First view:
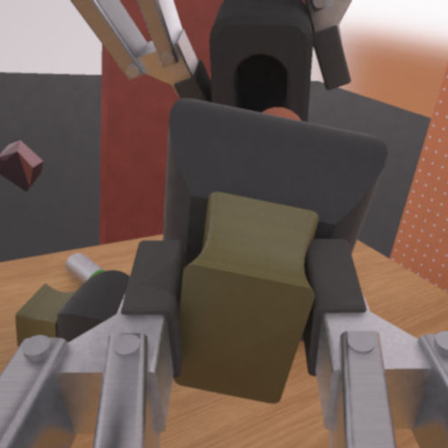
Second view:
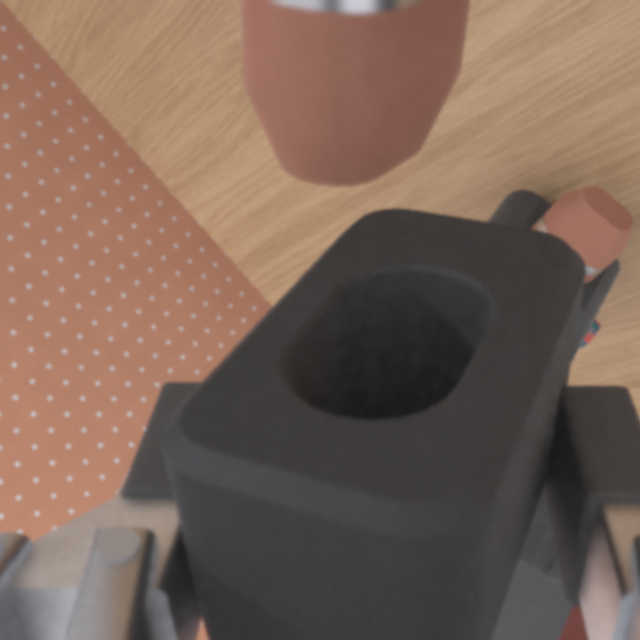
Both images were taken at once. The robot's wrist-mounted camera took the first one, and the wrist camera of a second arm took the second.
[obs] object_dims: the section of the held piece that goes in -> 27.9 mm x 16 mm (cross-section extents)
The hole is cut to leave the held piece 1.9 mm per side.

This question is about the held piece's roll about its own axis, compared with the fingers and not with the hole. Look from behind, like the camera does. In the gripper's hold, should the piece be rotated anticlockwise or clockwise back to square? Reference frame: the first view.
It should be rotated anticlockwise by 8 degrees.
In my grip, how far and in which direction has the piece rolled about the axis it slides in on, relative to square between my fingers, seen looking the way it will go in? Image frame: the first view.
8° clockwise
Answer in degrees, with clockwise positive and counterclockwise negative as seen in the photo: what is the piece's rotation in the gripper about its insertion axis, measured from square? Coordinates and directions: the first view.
+8°
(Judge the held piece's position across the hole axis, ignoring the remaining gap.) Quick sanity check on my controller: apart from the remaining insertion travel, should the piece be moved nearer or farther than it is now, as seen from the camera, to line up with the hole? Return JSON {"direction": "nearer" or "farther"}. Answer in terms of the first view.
{"direction": "nearer"}
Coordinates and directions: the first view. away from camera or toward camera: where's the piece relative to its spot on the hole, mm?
away from camera, 4.5 mm
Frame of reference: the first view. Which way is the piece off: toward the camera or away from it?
Away from the camera, 4.5 mm.
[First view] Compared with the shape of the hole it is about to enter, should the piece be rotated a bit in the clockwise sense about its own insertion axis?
No
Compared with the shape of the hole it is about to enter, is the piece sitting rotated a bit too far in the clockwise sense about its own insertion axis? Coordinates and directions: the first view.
Yes
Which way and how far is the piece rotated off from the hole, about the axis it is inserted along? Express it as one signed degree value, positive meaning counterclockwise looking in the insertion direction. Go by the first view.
-9°
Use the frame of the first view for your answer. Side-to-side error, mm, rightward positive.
6.4 mm
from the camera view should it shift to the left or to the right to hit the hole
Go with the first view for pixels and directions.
to the left
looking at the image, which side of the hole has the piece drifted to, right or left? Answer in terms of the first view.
right
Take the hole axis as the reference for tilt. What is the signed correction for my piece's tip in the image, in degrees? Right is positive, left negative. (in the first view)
-5°
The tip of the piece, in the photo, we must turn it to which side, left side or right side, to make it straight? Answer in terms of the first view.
left
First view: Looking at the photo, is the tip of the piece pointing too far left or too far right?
It's pointing too far right.
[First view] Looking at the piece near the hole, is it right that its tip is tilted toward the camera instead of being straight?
Yes
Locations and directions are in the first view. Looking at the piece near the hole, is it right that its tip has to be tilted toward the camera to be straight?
No
